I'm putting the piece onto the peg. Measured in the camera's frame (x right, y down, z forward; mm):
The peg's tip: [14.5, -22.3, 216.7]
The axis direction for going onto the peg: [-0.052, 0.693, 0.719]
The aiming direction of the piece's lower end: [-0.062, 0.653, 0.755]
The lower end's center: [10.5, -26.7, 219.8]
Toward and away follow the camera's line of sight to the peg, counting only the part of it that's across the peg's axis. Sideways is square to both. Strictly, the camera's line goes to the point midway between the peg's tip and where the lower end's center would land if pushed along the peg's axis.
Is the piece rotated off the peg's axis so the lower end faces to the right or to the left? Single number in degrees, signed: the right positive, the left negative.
-1
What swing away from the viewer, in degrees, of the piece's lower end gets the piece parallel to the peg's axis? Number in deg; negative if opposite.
-3
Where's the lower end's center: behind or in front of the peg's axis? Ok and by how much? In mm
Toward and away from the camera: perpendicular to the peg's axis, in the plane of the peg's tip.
4.8 mm behind
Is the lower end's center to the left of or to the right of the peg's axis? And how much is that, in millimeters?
4.6 mm left
